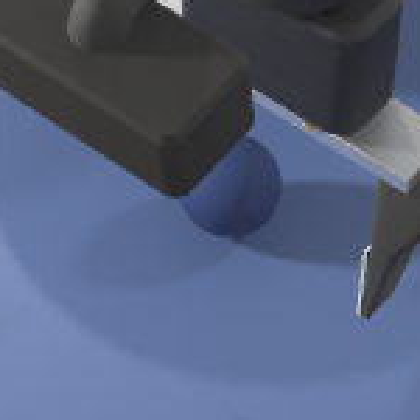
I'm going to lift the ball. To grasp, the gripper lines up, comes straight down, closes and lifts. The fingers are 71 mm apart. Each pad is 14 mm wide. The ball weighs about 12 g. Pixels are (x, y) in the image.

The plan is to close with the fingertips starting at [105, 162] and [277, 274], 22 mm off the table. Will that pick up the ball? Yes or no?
No
